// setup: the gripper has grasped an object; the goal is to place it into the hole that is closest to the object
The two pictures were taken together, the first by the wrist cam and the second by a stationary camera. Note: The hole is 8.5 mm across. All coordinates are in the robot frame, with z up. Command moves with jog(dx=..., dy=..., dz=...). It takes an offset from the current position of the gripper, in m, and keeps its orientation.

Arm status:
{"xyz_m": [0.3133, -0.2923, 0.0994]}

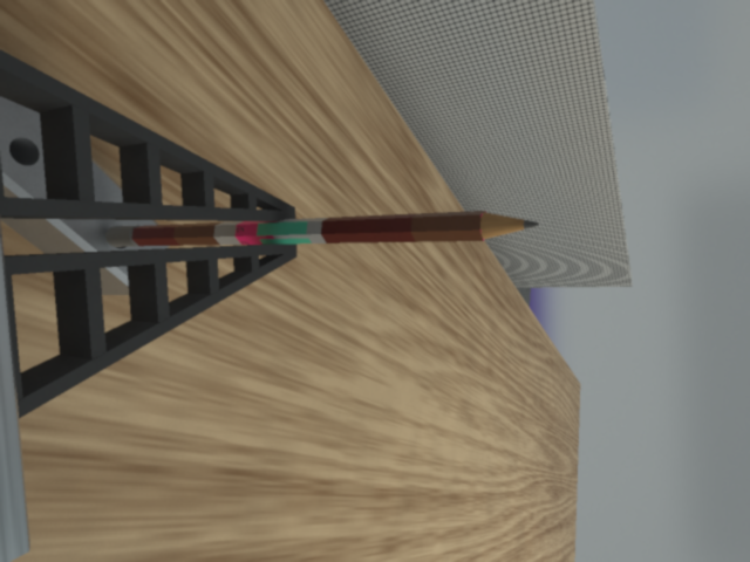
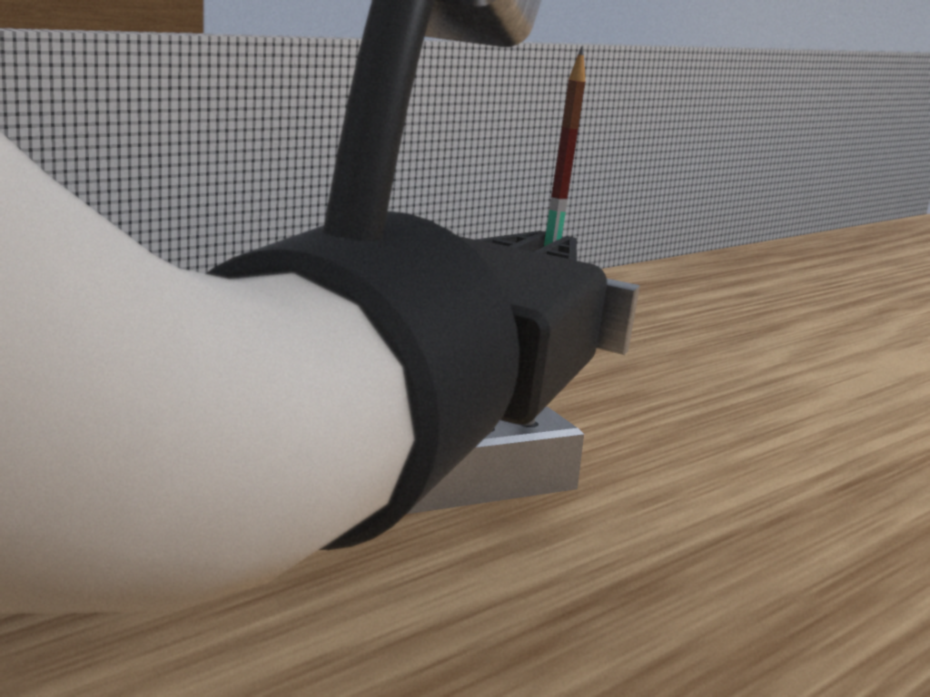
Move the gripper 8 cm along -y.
jog(dx=0.0000, dy=-0.0800, dz=0.0000)
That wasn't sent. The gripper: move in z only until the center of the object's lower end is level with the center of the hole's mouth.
jog(dx=0.0000, dy=0.0000, dz=-0.0013)
